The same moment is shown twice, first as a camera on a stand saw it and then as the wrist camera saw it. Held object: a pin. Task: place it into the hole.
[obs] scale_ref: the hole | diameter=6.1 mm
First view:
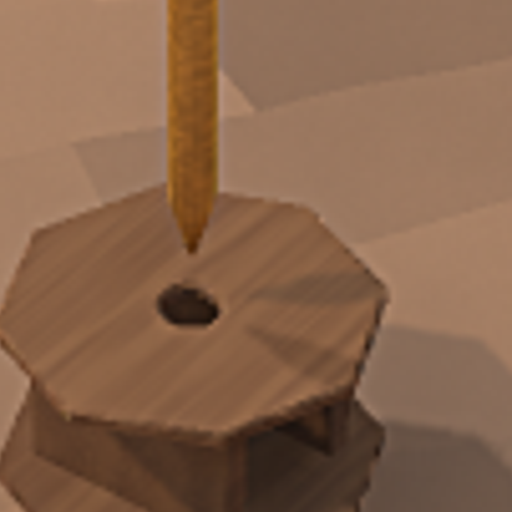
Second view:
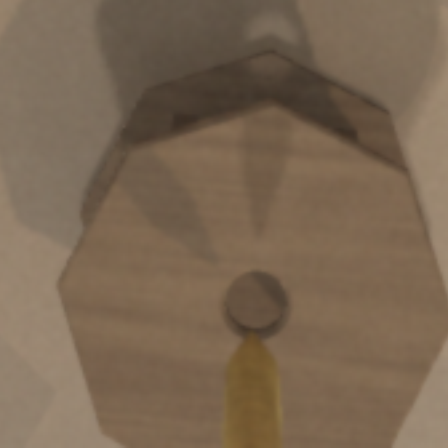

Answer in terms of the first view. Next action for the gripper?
It's lined up and straight, so guide it straight in.
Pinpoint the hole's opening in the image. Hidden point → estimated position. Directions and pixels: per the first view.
(191, 304)
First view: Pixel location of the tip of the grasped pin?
(191, 253)
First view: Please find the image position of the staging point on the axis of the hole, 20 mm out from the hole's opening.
(191, 148)
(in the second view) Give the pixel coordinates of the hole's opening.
(256, 304)
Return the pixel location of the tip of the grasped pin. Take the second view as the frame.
(252, 335)
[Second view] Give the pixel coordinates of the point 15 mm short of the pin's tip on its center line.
(252, 418)
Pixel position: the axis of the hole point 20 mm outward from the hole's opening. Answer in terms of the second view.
(256, 408)
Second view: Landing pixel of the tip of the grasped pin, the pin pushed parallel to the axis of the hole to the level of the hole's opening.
(252, 306)
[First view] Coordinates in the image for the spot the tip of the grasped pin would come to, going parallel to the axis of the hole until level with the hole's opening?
(191, 302)
